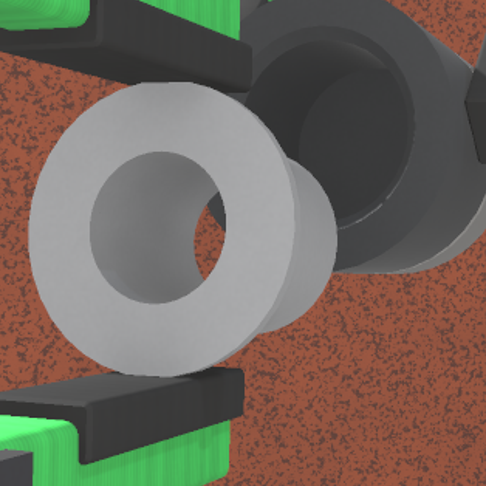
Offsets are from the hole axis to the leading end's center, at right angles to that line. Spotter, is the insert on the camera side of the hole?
No
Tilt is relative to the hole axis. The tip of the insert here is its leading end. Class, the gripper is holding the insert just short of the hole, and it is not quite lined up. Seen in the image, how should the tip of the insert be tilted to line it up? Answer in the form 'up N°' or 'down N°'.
up 2°
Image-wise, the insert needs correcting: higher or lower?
Higher
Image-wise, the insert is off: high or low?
Low
